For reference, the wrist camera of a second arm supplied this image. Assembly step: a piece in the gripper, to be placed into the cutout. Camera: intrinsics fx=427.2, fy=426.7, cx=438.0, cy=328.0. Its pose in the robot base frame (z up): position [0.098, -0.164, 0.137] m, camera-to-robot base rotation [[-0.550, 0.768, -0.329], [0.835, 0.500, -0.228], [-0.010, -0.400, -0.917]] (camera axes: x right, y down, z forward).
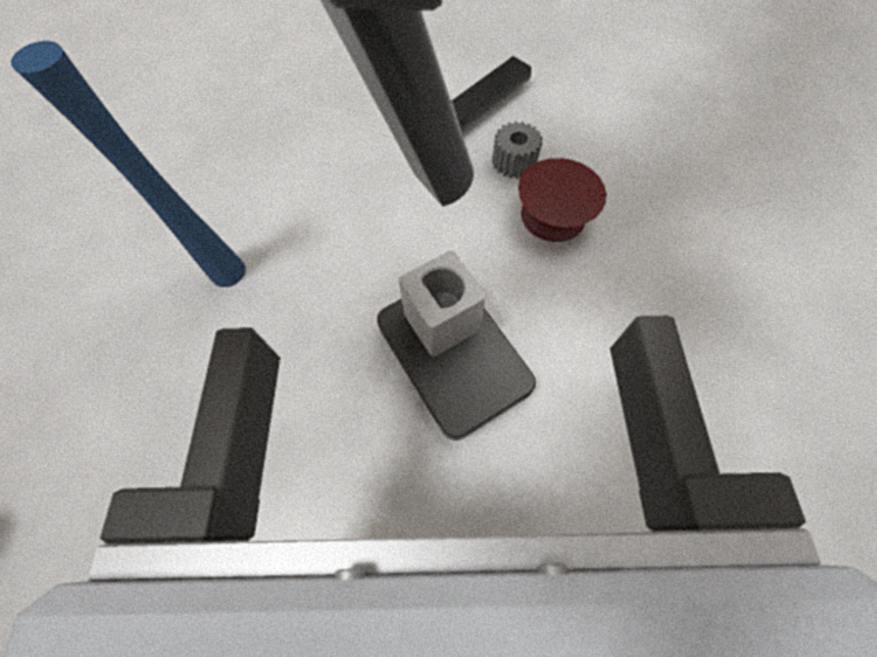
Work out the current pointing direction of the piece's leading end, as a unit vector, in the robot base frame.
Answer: [-0.23, 0.18, -0.96]
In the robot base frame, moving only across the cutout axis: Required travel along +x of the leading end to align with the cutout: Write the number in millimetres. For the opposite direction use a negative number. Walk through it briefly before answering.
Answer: Move right ≈ -0.4 mm, along [-0.55, 0.83, 0.00]
Move to the far side ≈ -1.5 mm, along [-0.83, -0.55, 0.00]
x: -0.4 × -0.55 + -1.5 × -0.83 = 1.5 mm
Answer: 1.5
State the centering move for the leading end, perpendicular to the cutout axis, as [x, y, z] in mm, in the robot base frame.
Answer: [1.4, 0.5, 0.0]
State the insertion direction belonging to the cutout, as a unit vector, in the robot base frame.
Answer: [0.00, 0.00, -1.00]
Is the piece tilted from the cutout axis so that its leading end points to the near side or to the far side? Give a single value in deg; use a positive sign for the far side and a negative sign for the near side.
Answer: 6
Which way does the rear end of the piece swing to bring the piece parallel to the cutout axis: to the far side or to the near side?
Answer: far side
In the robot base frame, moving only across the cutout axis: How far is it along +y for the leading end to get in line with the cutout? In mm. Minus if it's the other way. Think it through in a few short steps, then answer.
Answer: Move right ≈ -0.4 mm, along [-0.55, 0.83, 0.00]
Move to the far side ≈ -1.5 mm, along [-0.83, -0.55, 0.00]
y: -0.4 × 0.83 + -1.5 × -0.55 = 0.5 mm
Answer: 0.5
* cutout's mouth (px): (441, 287)
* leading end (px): (442, 178)
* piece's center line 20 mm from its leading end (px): (420, 129)
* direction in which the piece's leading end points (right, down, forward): [0.28, 0.29, 0.91]
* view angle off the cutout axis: 29 degrees
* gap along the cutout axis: 62.0 mm
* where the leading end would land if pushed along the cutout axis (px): (442, 284)
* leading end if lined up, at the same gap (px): (441, 182)
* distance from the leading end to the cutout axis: 1.5 mm
